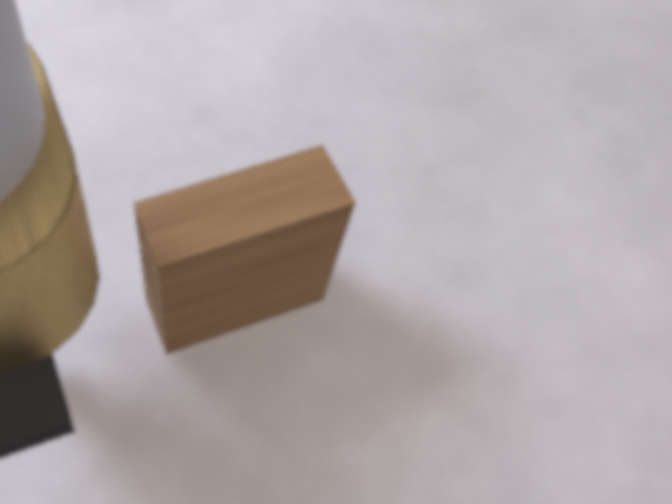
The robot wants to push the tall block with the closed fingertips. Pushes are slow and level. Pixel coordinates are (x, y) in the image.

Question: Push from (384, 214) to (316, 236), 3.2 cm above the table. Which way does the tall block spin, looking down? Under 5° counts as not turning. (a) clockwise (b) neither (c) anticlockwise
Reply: b
